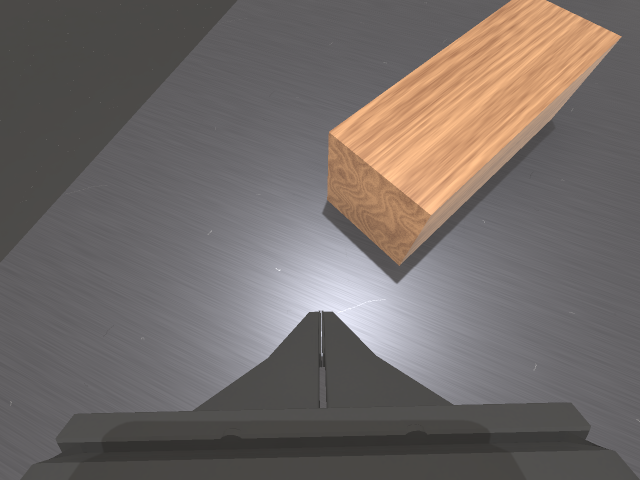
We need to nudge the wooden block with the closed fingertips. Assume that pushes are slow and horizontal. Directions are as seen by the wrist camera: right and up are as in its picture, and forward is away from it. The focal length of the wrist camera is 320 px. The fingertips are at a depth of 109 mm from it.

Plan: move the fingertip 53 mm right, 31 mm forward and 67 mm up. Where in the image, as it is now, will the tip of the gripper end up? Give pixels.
(443, 145)

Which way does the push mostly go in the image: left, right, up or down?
up

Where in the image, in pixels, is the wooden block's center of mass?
(464, 124)

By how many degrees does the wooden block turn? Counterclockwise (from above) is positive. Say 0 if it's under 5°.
0
